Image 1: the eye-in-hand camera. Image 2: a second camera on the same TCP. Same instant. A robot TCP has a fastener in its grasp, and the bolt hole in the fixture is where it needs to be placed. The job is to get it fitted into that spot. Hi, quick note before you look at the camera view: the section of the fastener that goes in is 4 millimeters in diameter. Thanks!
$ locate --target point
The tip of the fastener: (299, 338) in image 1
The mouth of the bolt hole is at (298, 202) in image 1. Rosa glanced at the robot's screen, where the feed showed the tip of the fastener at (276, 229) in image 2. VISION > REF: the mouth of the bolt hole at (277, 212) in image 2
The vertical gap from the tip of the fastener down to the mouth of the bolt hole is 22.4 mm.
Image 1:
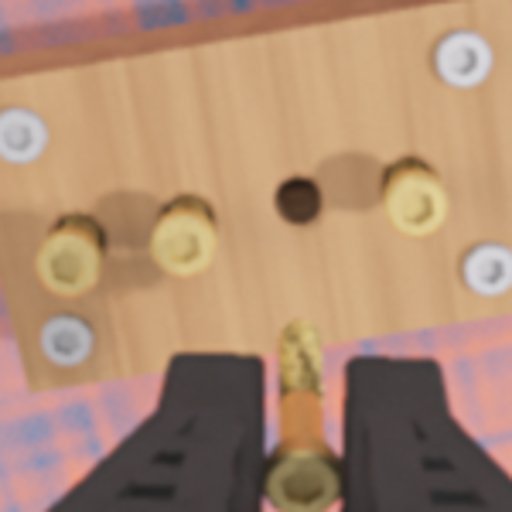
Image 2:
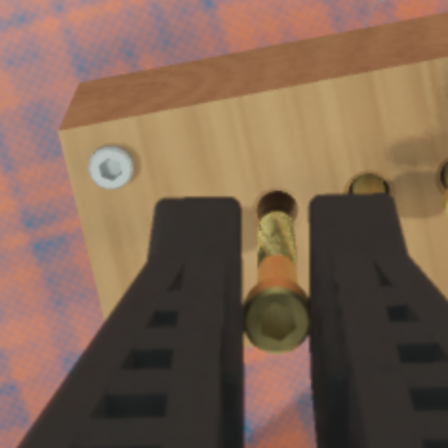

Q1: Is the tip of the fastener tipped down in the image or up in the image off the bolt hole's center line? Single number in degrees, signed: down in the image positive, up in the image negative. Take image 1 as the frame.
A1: -7
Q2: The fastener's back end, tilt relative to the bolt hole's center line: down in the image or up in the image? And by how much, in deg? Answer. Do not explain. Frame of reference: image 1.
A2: down, 7°
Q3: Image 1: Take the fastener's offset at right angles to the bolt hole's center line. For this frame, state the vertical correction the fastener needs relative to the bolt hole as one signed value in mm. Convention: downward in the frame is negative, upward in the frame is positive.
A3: +7 mm
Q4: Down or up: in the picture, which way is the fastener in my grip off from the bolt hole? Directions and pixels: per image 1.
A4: down
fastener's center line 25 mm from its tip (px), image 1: (302, 467)
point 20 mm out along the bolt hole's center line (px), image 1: (302, 252)
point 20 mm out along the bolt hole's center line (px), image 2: (276, 283)
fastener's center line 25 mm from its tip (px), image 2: (277, 309)
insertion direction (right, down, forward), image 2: [0.00, -0.22, 0.97]
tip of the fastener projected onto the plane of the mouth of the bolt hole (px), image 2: (277, 155)
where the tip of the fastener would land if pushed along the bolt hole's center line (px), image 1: (295, 273)
